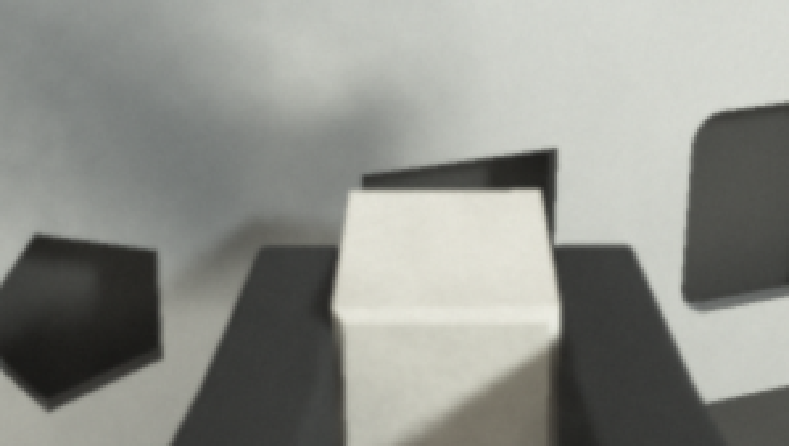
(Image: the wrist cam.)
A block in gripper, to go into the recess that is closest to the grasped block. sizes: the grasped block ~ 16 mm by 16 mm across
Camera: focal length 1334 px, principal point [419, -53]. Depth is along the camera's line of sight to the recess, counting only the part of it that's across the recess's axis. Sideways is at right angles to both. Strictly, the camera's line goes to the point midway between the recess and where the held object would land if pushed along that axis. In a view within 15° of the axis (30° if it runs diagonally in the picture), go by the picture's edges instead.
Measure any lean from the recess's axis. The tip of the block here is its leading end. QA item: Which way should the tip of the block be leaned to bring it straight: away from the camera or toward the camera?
The tip should be leaned 12° toward the camera.
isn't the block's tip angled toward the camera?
no
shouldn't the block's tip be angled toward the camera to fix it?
yes
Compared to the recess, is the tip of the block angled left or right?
Right.
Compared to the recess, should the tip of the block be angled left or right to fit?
Left.
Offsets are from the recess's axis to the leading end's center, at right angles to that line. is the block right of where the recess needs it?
no
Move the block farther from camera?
Yes
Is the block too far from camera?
No
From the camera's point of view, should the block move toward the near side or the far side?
Toward the far side.
